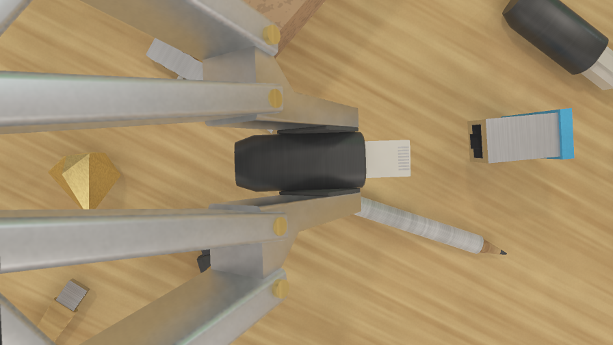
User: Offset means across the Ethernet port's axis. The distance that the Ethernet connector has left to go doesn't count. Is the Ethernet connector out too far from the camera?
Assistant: No
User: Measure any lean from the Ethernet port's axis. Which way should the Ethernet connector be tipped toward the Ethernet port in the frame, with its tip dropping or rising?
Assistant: rising
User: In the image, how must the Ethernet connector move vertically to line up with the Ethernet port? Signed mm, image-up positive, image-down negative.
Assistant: +3 mm
